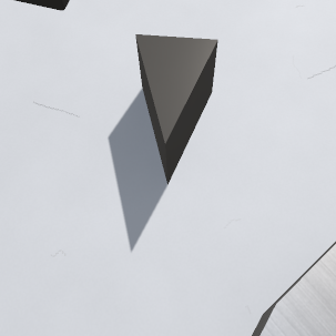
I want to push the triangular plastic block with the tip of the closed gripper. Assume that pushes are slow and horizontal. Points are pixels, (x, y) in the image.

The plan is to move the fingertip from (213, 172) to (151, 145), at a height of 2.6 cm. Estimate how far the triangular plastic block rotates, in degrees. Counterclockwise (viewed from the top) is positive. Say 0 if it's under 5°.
-37
